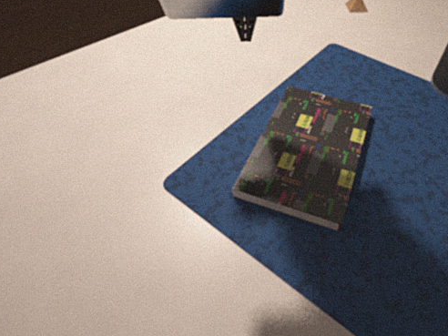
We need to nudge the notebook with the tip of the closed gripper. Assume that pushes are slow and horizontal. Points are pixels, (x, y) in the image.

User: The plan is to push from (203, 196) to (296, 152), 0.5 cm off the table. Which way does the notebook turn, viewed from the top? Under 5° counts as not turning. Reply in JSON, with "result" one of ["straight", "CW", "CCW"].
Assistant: {"result": "CCW"}
